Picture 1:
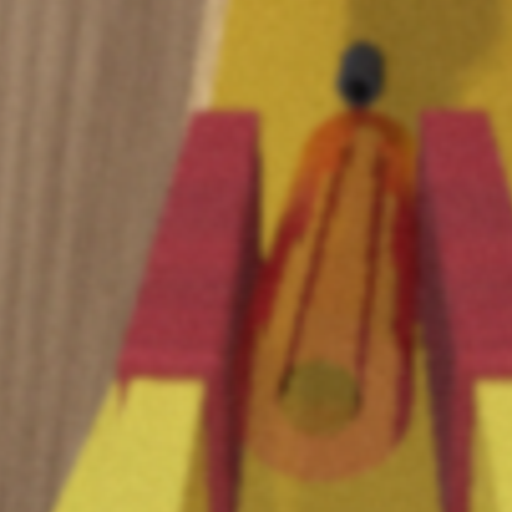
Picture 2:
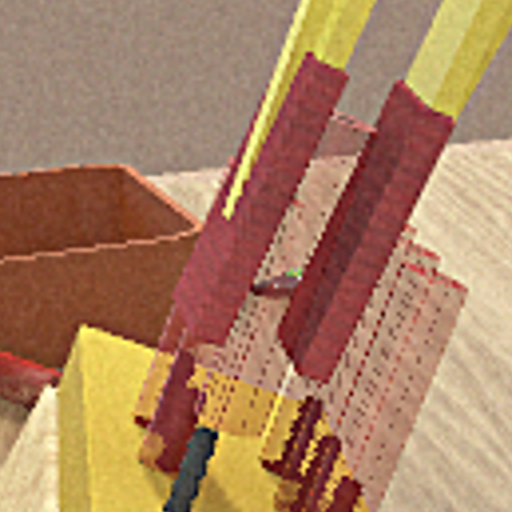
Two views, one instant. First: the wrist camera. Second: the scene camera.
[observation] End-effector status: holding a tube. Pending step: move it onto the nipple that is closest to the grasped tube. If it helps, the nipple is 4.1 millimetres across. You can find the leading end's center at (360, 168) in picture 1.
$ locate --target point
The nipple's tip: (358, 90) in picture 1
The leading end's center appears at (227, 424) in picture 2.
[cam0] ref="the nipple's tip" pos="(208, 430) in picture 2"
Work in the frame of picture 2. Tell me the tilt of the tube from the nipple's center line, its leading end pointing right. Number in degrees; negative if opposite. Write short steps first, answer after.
Leading end at (227, 424)
30 mm back along its center line: (303, 222)
If it were straight, that would be at (305, 221)
The difference has a component of 2.1 px left
At about 7.4 px/mm, that's 2.1 / 7.4 = 0.3 mm
Its tail end leans asin(0.3 / 30) = 1° that way, so its leading end points right
Final answer: 1

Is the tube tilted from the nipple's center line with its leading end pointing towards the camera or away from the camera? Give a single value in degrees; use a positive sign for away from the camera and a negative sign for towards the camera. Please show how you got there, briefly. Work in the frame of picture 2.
If it were straight, the tube would be seen about 77° from end-on
It's seen about 74° from end-on
Its tail end leans 77 - 74 = 3° towards the camera, so its leading end points away from the camera
Final answer: 3

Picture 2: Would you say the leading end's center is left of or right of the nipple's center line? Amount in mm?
2.2 mm right

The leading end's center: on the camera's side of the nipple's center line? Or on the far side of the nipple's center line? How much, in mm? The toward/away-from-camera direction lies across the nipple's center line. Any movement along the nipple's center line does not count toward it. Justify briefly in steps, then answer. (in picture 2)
Leading end at (227, 424), nipple at (208, 430)
Gap along the axis ≈ 3.1 mm
Pushed straight on, it lands at (219, 444)
Its miss has a component of 8.8 px towards the camera
Scale that way ≈ 1.66 px/mm
Offset = 8.8 / 1.66 = 5.3 mm
Final answer: 5.3 mm to the camera's side
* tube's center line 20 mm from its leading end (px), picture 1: (346, 248)
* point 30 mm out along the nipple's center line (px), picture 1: (347, 179)
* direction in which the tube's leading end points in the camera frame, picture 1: [0.06, -0.13, 0.99]
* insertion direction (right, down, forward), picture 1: [0.04, -0.09, 1.00]
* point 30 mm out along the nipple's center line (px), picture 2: (284, 232)
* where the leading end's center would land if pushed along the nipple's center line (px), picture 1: (361, 160)

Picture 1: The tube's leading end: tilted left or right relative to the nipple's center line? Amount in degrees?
1° right
